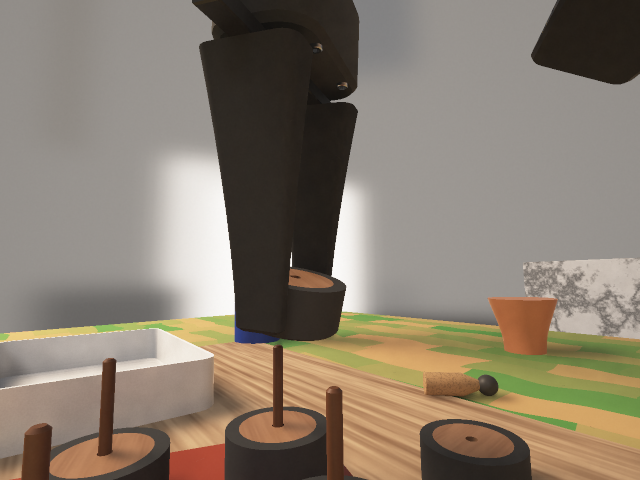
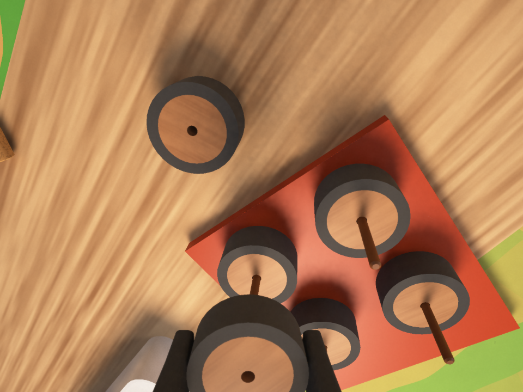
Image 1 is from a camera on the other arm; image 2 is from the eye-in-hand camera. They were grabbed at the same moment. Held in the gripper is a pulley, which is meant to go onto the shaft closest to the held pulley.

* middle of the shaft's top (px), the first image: (278, 345)
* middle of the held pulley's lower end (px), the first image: (288, 320)
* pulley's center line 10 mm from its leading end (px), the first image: (292, 297)
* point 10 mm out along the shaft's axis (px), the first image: (278, 321)
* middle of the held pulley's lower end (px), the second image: (248, 340)
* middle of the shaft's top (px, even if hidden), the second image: (247, 328)
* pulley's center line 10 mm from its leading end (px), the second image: (248, 358)
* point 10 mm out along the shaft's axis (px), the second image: (244, 347)
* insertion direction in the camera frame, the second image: [0.10, -0.45, 0.89]
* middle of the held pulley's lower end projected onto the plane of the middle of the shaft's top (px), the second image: (252, 319)
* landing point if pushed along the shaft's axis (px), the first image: (288, 346)
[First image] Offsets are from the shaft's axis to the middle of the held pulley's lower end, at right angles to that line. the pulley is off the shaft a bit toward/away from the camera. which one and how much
toward, 4.1 mm
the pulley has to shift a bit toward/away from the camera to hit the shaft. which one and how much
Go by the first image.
away, 4.1 mm
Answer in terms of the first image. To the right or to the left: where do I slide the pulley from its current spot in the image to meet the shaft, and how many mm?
To the left, 4.3 mm
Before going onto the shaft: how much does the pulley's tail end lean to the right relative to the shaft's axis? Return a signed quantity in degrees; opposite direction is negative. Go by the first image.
+9.7
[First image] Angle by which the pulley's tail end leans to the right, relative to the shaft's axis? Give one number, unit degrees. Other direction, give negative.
+9.7
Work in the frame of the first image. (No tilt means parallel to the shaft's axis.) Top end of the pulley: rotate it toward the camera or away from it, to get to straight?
Away
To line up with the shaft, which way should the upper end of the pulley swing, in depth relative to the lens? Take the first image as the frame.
Away from the lens
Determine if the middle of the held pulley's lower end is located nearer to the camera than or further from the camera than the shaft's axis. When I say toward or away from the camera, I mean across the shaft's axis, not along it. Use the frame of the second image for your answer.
nearer
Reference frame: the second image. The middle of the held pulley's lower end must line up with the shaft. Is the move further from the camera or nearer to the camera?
further
